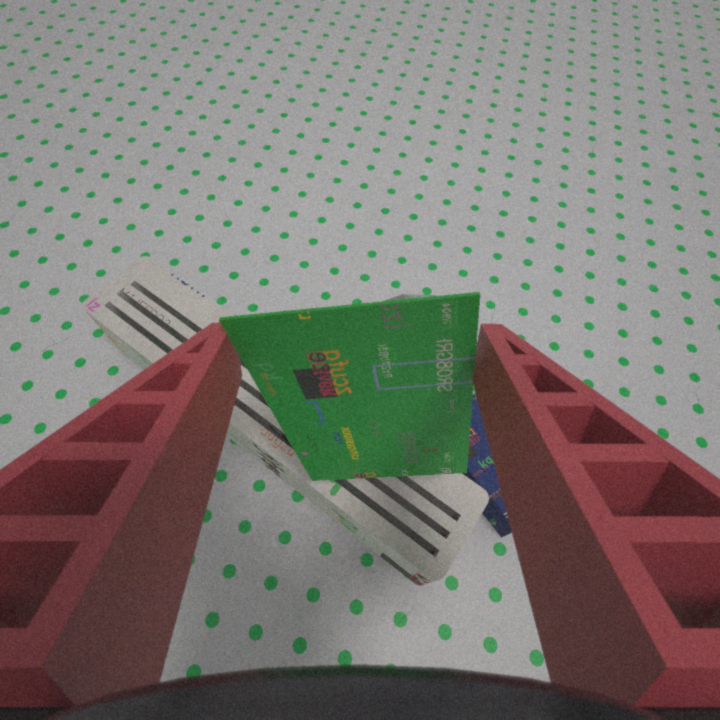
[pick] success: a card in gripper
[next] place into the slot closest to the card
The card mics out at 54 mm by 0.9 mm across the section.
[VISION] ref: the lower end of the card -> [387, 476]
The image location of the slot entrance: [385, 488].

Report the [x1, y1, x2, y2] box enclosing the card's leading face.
[315, 471, 462, 481]
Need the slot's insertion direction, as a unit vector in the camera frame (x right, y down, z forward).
[-0.03, 0.47, 0.88]
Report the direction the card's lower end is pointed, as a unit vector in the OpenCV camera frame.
[0.15, 0.60, 0.79]
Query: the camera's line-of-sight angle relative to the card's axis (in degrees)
24°
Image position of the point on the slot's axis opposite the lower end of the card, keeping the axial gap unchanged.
[388, 478]
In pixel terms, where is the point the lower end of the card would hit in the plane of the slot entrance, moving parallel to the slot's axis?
[384, 486]
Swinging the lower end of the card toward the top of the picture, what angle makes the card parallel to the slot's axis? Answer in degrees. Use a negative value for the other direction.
9
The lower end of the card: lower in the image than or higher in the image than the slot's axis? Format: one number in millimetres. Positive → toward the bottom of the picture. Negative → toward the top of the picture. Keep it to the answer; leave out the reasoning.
-0.9
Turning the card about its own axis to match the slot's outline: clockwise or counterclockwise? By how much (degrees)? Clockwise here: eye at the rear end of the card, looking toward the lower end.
clockwise, 36°
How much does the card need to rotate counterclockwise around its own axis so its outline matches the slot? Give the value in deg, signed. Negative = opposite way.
-36
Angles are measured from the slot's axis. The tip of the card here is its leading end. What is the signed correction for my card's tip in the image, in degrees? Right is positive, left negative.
-10°
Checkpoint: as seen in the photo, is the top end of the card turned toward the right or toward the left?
left
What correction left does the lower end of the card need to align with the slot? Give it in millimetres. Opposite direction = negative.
-0.2
